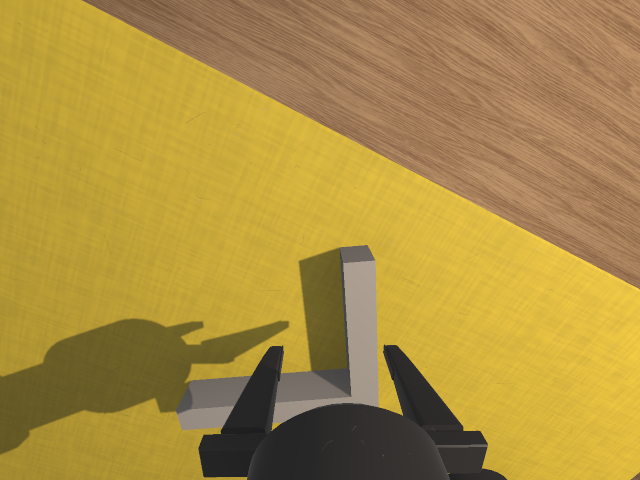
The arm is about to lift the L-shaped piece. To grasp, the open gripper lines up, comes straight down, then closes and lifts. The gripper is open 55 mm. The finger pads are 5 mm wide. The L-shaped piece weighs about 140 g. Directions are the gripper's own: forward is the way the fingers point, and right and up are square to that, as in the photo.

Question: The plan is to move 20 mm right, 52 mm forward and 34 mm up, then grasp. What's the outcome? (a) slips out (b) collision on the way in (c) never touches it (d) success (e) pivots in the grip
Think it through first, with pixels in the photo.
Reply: Open fingertips: (318, 256) and (398, 256)
Their height above the table: 11 mm
Way in: clear.
The fingers overlap it by 18 mm from their tips.
Width at the pads: 19 mm
Once gripped, the pads press on it head-on.
Weight: about 140 g
Center of mass: (311, 367), 96 mm horizontally from the middle of where it's gripped
The pads can hold that.
Answer: d

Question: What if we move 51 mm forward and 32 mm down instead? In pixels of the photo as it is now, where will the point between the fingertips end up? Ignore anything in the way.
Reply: (328, 338)

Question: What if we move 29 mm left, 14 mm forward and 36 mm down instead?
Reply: (286, 381)
